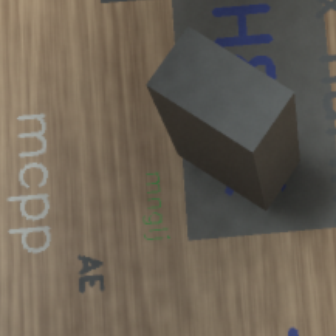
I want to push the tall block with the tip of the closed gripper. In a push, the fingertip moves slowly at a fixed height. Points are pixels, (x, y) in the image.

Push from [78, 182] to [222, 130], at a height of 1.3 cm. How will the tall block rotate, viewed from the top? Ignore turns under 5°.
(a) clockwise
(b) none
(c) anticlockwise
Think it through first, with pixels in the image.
In the image, it goes mostly right.
The center of mass is at [230, 126]. Projected to the push's height, it's at [236, 149].
The push's line passes above the center of mass.
Pushing right, above the center of mass, turns it clockwise.
Answer: a
